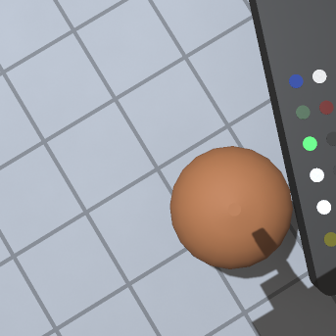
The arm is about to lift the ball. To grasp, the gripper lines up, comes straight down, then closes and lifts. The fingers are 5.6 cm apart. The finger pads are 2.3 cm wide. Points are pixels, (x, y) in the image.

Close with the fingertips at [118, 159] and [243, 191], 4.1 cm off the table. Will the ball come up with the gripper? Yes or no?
No
